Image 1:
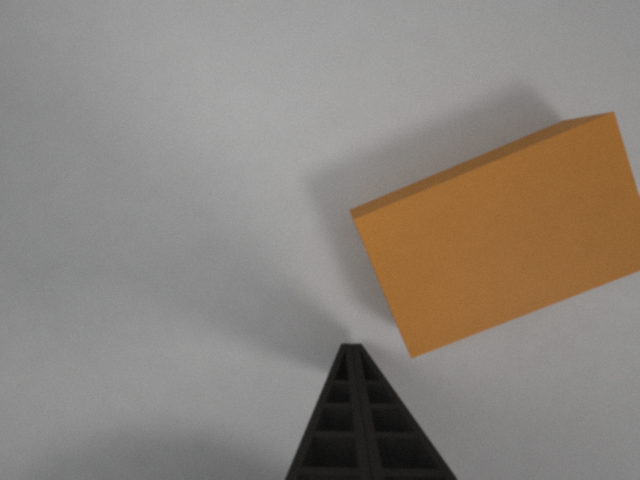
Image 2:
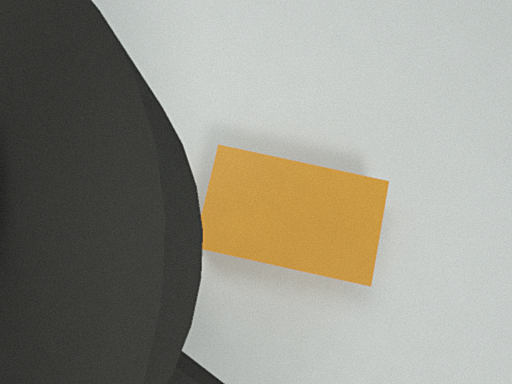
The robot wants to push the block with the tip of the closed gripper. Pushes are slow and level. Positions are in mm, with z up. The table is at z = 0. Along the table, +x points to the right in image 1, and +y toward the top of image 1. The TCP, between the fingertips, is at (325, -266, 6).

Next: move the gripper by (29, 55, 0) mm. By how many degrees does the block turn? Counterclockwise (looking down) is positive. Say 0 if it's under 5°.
-24

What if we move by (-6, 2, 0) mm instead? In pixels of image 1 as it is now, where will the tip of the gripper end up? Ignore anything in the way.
(332, 359)

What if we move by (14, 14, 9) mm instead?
(394, 337)

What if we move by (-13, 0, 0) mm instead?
(314, 365)

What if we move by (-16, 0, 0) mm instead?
(305, 364)
